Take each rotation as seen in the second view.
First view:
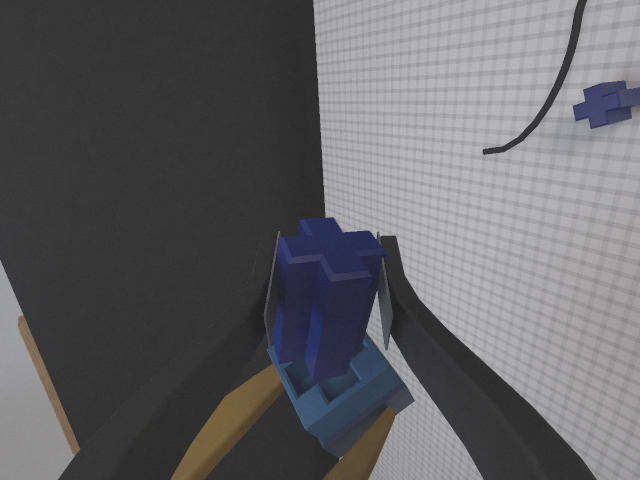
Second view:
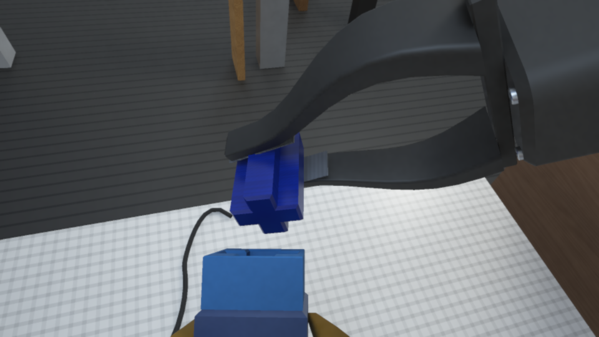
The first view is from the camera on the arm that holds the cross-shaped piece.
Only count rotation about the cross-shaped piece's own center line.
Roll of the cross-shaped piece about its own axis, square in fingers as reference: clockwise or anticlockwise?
Clockwise
